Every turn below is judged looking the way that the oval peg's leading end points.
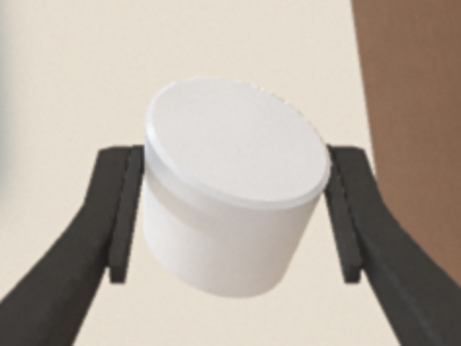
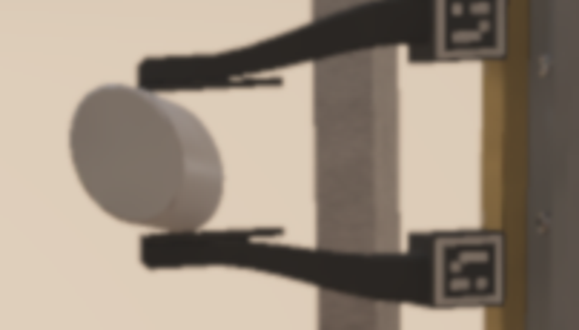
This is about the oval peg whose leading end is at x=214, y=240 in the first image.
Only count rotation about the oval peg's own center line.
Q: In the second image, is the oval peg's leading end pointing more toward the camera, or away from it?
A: Toward
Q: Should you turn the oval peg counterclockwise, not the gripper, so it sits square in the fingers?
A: Yes
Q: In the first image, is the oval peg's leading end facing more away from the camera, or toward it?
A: Away
